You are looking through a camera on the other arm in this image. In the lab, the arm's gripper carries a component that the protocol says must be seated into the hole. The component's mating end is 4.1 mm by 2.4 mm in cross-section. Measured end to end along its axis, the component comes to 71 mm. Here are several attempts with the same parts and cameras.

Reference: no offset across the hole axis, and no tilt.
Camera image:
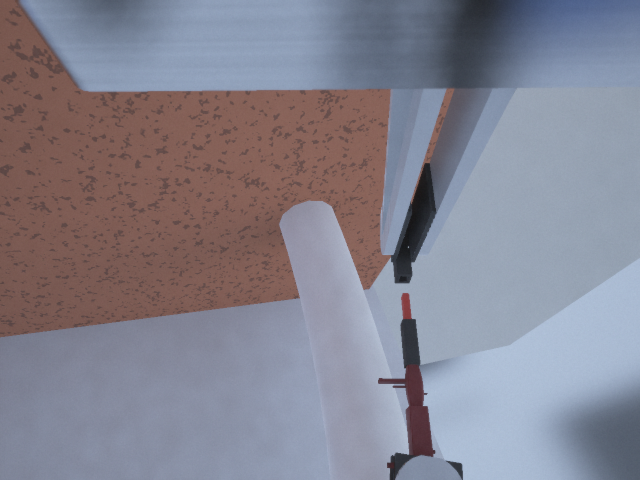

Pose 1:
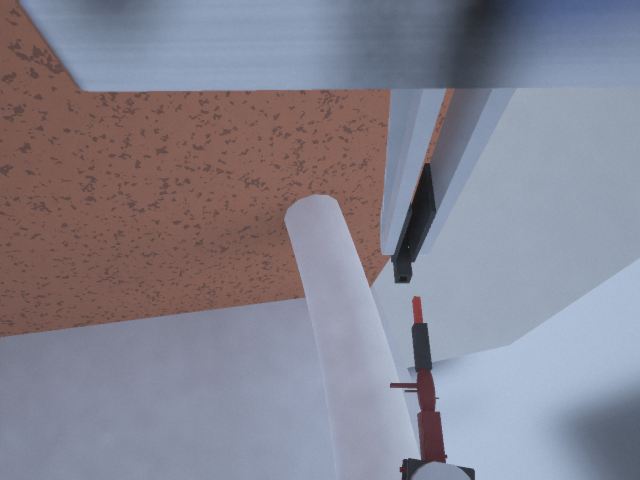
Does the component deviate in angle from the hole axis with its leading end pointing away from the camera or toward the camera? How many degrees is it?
2.2° toward

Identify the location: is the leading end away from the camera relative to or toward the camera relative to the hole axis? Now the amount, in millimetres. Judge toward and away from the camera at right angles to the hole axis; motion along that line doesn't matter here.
1 mm away

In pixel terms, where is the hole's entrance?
(403, 279)

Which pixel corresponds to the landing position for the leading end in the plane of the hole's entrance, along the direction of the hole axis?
(414, 279)

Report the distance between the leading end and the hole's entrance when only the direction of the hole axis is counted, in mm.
7
